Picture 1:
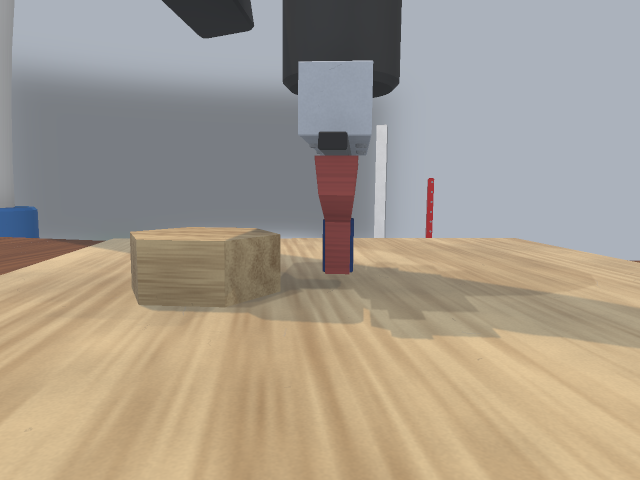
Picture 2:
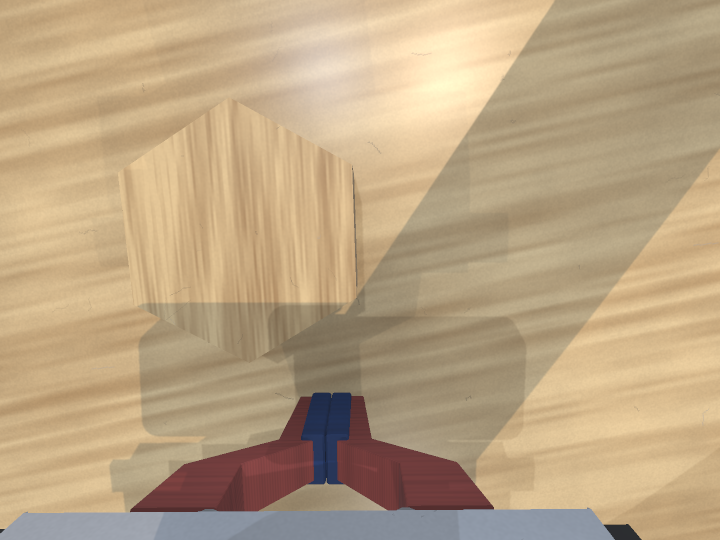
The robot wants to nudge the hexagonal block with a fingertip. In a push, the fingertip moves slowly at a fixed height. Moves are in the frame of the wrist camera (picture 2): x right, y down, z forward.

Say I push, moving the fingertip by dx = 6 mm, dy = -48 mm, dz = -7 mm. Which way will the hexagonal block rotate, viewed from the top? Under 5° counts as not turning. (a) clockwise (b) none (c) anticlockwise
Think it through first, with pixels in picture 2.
The push goes from (332, 412) to (349, 258).
In picture 2, it goes mostly up.
The center of mass is at (253, 233). Projected to the push's height, it's at (258, 232).
The push's line passes right of the center of mass.
Pushing up, right of the center of mass, turns it counterclockwise.
Answer: c

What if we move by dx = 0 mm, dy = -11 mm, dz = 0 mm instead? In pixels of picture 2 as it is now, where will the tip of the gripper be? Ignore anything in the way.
(332, 376)

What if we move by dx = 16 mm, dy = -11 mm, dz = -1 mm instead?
(384, 378)
